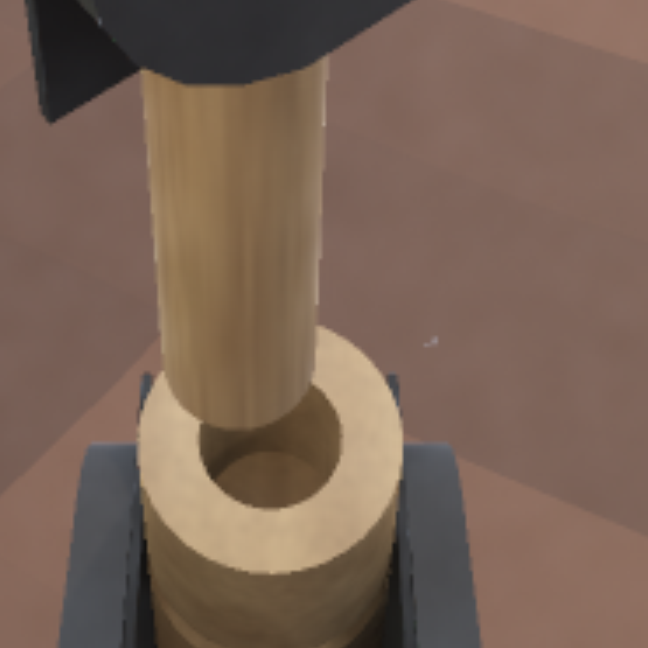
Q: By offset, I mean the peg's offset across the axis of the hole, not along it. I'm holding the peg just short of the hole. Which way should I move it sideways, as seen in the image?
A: Right.

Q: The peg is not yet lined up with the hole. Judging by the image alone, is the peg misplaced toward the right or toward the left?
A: Toward the left

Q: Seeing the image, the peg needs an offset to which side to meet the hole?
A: The right

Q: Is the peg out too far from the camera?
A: No
